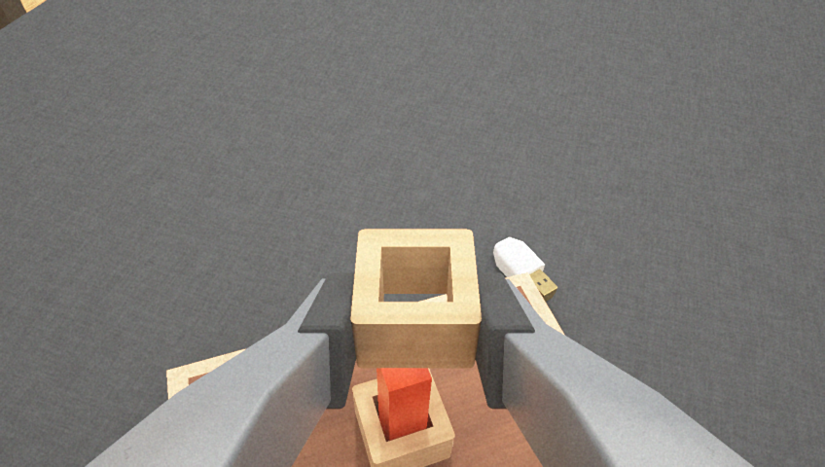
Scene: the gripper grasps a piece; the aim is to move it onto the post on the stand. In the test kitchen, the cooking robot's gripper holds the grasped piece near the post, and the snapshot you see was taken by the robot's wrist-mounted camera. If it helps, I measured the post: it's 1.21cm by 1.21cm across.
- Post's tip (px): [403, 365]
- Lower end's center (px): [415, 320]
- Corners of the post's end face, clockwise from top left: [375, 352], [417, 340], [432, 378], [388, 391]
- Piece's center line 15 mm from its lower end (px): [415, 279]
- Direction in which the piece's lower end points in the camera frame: [0.00, 0.69, 0.72]
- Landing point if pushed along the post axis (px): [412, 371]
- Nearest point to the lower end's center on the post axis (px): [404, 313]
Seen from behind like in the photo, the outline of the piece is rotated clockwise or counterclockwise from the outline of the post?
clockwise
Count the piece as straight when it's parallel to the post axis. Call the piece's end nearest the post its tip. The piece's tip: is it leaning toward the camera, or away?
toward
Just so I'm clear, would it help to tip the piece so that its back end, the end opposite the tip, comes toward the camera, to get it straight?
Yes
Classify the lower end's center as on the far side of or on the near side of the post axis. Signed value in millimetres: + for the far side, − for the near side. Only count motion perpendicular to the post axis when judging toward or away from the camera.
-1.8
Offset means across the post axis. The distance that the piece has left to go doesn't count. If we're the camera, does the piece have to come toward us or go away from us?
away from us
